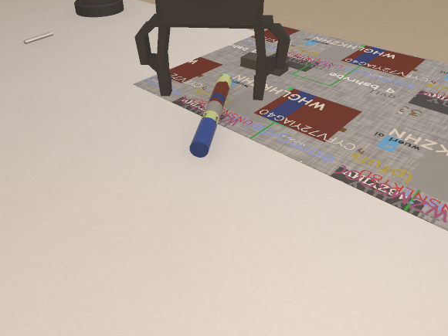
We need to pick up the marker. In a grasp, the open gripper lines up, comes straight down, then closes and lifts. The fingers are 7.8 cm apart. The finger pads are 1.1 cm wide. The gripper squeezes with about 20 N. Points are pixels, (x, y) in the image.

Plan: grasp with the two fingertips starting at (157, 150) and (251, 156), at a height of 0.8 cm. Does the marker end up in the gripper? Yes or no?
No
